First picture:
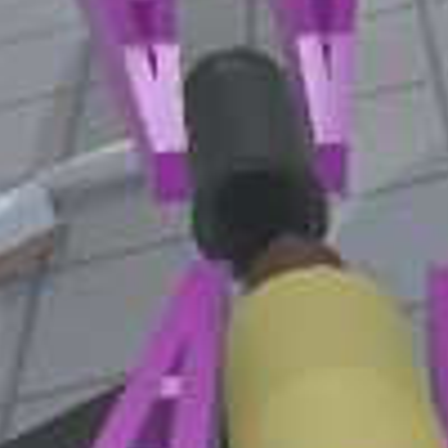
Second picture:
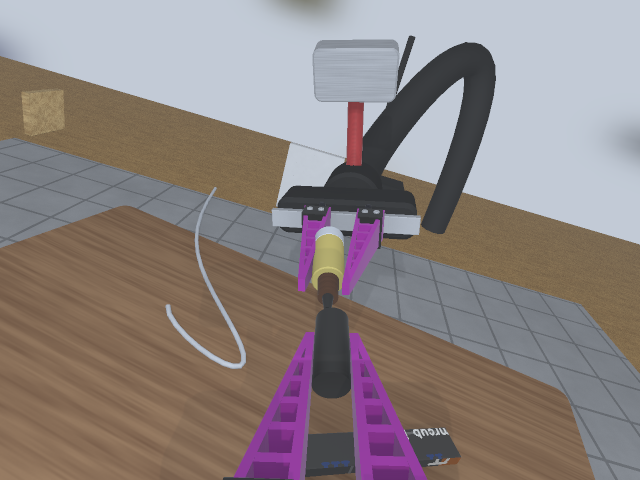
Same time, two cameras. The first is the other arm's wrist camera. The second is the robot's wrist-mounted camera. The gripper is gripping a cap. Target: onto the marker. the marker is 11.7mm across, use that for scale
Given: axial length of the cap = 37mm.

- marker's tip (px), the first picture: (288, 247)
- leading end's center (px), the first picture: (261, 220)
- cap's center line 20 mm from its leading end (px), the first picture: (246, 152)
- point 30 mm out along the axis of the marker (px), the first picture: (262, 142)
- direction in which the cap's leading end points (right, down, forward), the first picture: [0.09, 0.22, -0.97]
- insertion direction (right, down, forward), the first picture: [0.09, 0.22, -0.97]
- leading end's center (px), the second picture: (332, 319)
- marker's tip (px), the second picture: (327, 309)
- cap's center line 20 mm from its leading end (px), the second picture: (331, 352)
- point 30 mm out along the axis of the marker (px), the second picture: (326, 357)
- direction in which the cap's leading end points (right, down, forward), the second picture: [0.03, -0.51, 0.86]
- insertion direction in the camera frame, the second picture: [0.03, -0.51, 0.86]
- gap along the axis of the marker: 7.0 mm
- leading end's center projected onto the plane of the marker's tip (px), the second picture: (332, 309)
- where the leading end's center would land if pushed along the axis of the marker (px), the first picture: (267, 248)
